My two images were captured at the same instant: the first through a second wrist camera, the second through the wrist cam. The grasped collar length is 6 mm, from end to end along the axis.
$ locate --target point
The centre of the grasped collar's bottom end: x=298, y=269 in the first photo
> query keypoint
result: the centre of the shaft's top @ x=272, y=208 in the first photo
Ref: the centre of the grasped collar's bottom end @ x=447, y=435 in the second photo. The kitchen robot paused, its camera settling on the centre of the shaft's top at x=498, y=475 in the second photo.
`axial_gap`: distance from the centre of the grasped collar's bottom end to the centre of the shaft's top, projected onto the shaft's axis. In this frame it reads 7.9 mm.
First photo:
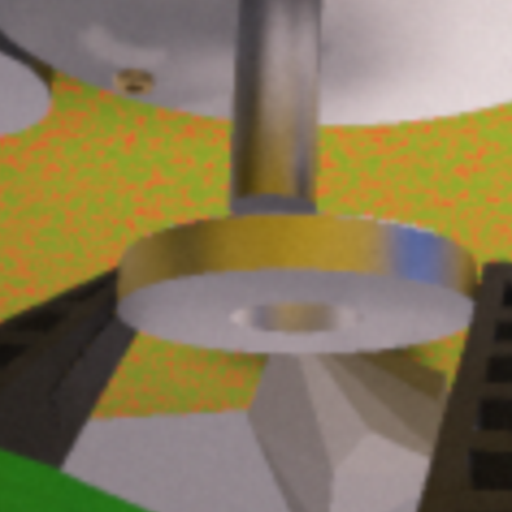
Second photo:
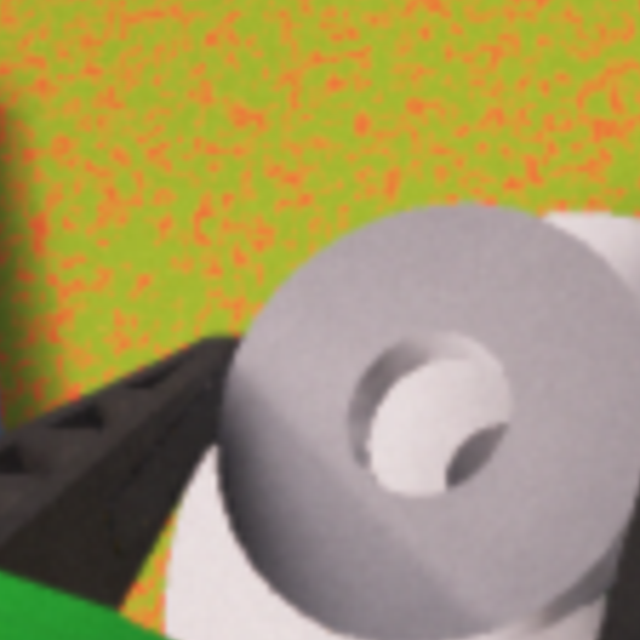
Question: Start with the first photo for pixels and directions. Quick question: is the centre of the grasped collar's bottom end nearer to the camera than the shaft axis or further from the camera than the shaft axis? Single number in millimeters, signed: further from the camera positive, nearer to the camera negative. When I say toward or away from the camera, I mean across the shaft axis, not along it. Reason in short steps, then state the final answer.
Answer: The first photo: leading end at x=298, y=269, shaft at x=272, y=208
The second photo: leading end at x=447, y=435, shaft at x=498, y=475
Let g be the gap along the axis, d the offset away from the first photo's camera, and s the offset to the right in the first photo
s ≈ 3.3 mm
In the first photo it looks 7.6 mm out along the axis: 0.95 g + 0.31 d = 7.6
In the second photo it looks -1.6 mm across the axis (right is positive): 0.83 d - 0.56 s = -1.6
Solving: g = 7.9 mm, d = 0.3 mm
Final answer: +0.3
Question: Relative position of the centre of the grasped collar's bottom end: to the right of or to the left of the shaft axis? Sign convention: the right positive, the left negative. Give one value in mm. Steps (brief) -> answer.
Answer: Leading end at x=298, y=269, shaft at x=272, y=208
Gap along the axis ≈ 7.9 mm
Pushed straight on, it lands at x=298, y=209
Its miss has a component of 26.0 px to the right
Scale that way ≈ 7.83 px/mm
Offset = 26.0 / 7.83 = 3.3 mm
Final answer: +3.3
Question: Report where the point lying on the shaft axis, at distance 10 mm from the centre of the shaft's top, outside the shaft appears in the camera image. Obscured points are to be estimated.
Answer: x=271, y=285
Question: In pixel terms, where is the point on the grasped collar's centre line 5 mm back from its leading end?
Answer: x=297, y=308
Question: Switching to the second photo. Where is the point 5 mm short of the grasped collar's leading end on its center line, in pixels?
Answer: x=431, y=417
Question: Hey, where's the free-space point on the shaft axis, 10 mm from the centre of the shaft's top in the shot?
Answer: x=470, y=438
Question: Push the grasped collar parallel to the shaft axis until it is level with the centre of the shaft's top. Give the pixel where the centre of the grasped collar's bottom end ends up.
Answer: x=470, y=464
